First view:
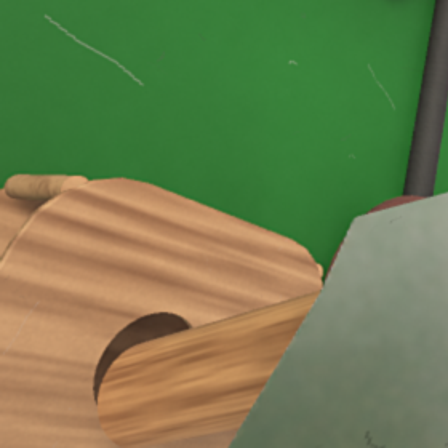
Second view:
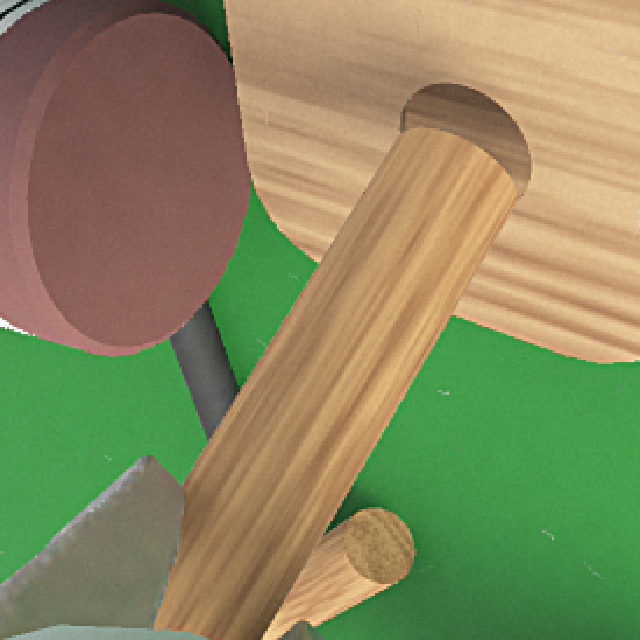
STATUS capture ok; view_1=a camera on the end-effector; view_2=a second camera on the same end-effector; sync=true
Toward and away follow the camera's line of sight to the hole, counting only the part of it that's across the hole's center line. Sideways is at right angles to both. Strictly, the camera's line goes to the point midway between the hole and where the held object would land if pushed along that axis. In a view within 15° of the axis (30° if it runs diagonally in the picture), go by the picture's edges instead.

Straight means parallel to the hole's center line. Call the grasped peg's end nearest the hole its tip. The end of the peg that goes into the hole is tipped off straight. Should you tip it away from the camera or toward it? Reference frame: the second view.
away
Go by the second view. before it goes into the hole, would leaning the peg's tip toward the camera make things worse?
yes
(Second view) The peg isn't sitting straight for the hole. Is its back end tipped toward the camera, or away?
Away
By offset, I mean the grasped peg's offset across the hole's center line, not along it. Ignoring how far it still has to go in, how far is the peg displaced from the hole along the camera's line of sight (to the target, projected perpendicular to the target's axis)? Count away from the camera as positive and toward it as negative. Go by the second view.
-5.2 mm
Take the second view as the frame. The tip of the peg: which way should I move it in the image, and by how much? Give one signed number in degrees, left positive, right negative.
-10°
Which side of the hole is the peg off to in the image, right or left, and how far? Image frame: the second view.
Right, 1.3 mm
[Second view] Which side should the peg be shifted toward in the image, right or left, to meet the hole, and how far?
Left, 1.3 mm
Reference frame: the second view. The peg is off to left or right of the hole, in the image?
Right
